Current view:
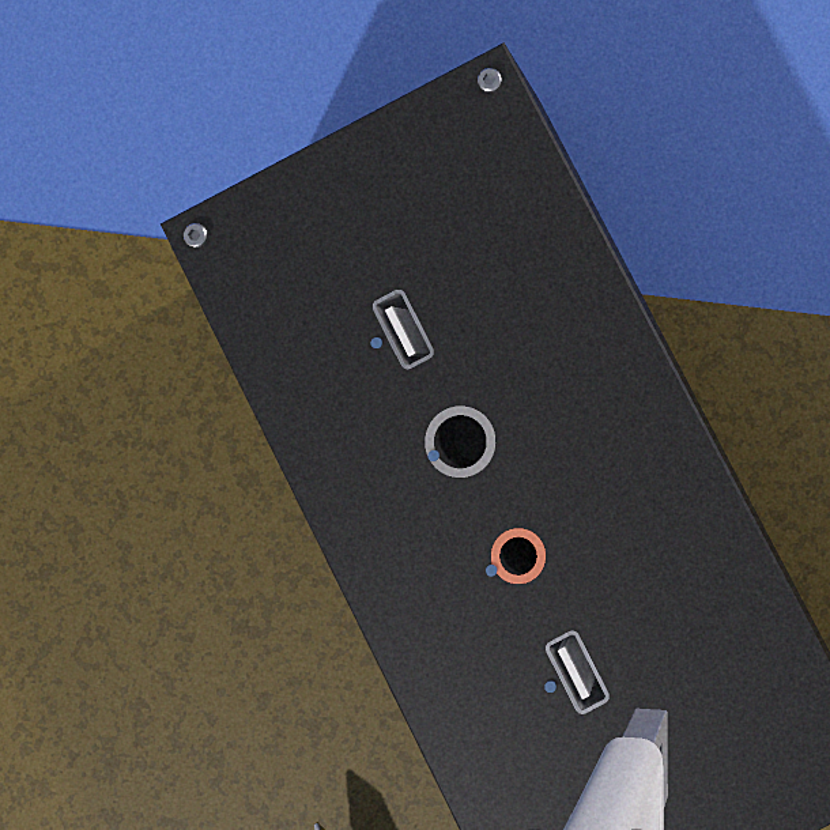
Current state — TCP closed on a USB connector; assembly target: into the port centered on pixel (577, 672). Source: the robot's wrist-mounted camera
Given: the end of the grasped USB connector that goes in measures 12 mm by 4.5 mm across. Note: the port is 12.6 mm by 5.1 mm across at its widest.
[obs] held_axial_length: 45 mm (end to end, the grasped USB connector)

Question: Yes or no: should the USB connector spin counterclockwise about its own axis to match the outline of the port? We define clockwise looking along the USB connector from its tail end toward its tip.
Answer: Yes
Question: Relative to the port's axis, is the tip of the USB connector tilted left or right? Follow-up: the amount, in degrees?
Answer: Right, 6°
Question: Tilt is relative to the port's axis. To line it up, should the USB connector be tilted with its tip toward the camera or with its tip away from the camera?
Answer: Tilt it 6° with its tip away from the camera.
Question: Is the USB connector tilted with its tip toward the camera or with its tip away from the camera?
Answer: It's tilted 6° with its tip toward the camera.
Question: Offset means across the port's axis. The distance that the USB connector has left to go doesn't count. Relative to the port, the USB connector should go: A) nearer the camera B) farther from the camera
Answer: B
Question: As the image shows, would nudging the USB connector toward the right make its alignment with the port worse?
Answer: Yes
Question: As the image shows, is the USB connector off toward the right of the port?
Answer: Yes
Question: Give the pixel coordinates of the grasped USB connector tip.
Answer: (651, 752)
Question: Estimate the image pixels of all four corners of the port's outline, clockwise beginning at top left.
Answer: (548, 646), (573, 633), (606, 697), (580, 711)
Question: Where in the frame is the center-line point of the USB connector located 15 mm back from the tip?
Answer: (628, 809)
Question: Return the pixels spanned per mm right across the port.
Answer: 5.6
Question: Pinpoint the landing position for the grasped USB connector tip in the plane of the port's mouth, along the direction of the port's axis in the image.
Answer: (662, 661)
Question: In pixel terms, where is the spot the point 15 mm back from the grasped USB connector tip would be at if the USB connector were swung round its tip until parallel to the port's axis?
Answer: (645, 801)
